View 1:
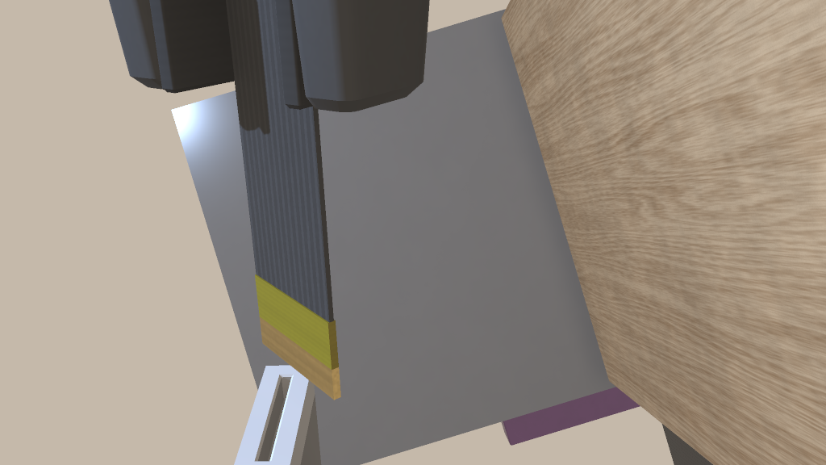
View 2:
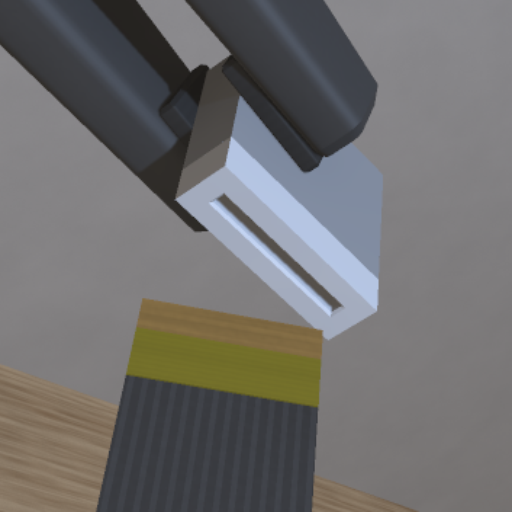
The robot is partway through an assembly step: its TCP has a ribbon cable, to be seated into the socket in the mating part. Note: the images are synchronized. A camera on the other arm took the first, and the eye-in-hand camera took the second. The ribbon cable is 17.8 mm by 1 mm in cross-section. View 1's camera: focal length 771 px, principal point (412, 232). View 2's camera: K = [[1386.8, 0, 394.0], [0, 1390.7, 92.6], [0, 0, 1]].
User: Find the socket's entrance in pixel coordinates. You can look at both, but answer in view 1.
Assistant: (275, 413)
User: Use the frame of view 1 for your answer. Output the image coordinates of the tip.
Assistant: (299, 368)
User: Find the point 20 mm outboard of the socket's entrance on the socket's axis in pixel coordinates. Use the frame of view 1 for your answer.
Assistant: (259, 275)
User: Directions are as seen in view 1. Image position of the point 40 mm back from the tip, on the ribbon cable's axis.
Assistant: (268, 41)
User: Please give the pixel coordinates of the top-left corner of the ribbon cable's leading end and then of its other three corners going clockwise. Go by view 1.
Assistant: (262, 343), (269, 341), (341, 397), (334, 400)
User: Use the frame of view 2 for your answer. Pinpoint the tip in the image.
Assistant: (232, 317)
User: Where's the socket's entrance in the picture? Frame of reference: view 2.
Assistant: (278, 256)
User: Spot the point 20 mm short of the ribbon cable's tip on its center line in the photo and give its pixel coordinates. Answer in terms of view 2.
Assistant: (210, 480)
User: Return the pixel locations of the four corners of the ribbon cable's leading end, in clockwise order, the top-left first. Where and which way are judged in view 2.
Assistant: (142, 298), (323, 330), (321, 337), (141, 305)
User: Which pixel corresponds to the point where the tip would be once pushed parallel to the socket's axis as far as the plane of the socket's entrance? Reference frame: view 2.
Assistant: (241, 266)
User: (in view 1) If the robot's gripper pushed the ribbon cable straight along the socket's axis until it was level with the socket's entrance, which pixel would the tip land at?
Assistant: (304, 419)
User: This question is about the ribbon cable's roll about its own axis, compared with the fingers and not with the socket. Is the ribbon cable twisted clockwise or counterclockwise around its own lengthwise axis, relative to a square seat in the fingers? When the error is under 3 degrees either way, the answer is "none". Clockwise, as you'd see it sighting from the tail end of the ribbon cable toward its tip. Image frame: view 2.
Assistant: clockwise
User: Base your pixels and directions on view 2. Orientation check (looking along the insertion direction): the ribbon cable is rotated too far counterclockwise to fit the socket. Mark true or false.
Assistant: True
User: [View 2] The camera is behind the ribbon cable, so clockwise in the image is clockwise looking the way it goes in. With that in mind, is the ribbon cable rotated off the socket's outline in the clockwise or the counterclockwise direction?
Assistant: It's rotated off in the counterclockwise direction.
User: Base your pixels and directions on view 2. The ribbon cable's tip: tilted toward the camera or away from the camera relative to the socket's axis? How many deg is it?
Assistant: toward, 1 degree
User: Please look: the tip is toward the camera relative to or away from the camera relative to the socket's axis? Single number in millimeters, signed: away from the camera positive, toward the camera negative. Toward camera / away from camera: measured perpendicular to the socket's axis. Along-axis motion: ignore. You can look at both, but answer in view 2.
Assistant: 2
